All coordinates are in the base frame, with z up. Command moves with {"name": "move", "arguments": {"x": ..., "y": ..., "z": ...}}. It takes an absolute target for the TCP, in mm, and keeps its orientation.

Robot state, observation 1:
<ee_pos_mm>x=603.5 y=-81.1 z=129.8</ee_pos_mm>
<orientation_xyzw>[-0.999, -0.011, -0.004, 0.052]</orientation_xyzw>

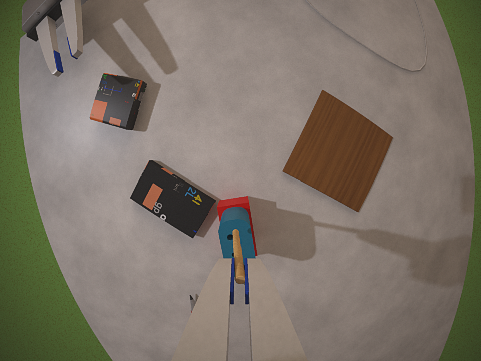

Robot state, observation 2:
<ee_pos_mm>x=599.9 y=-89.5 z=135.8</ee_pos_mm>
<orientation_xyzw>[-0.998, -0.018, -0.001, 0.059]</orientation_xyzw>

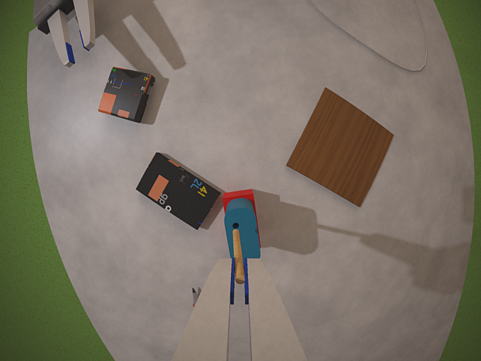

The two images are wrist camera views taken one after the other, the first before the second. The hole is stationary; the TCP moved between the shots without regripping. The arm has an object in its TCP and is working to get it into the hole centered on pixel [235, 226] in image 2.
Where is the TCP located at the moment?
x=599.9 y=-89.5 z=135.8
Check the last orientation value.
[-0.998, -0.018, -0.001, 0.059]
